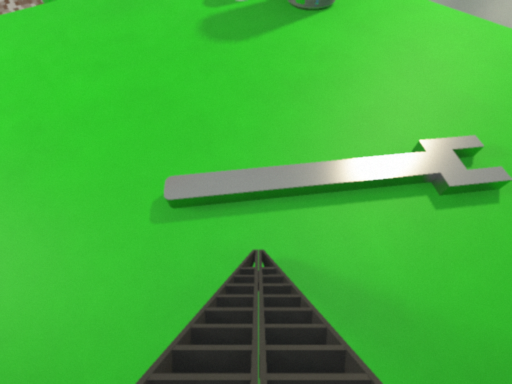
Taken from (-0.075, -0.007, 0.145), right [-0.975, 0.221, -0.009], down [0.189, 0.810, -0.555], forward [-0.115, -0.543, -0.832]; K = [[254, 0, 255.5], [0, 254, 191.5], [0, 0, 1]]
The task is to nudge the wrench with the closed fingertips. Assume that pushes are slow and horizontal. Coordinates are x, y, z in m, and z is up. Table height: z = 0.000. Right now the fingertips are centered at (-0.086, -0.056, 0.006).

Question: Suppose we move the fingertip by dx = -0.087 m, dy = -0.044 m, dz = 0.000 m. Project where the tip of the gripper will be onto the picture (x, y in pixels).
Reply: (364, 168)

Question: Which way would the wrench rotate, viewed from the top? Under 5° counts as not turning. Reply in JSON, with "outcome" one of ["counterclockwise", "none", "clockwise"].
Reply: {"outcome": "none"}
